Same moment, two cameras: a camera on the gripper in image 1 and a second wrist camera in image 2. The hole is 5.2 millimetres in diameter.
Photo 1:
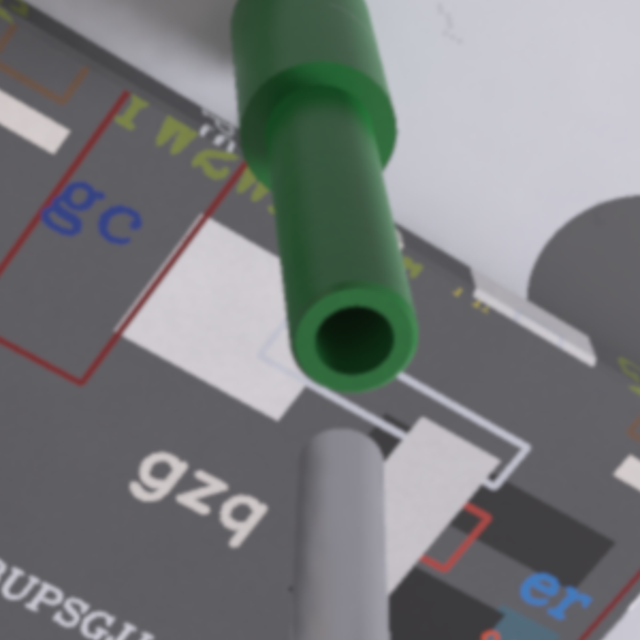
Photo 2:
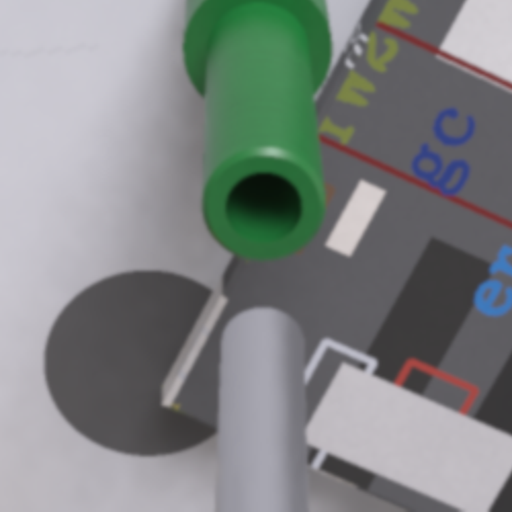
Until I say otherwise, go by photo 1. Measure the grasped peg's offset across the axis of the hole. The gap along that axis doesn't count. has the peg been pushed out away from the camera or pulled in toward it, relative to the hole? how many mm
pulled in toward the camera, 0.9 mm
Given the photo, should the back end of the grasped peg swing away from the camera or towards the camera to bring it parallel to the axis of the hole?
Away
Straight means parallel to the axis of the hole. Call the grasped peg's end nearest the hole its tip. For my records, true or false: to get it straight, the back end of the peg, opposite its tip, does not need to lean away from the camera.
False
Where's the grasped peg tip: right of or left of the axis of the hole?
Left
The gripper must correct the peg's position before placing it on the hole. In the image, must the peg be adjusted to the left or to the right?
To the right
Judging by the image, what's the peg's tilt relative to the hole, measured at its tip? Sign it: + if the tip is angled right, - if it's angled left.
5°
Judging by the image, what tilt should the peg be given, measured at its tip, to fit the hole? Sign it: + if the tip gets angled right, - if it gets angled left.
-5°
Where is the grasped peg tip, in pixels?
(340, 466)
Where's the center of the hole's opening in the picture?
(354, 340)
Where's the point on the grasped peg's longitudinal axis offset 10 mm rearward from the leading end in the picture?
(340, 571)
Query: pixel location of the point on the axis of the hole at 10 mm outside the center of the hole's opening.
(369, 428)
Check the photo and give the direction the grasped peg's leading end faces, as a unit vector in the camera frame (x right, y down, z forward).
[-0.01, -0.36, 0.93]
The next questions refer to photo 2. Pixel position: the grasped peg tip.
(262, 343)
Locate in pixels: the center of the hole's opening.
(263, 207)
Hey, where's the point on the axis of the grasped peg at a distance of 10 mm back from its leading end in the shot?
(262, 446)
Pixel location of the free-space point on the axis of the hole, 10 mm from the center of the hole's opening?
(266, 275)
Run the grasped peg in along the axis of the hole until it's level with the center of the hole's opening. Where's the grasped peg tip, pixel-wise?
(259, 237)
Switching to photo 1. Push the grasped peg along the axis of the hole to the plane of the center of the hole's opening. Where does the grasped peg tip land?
(321, 333)
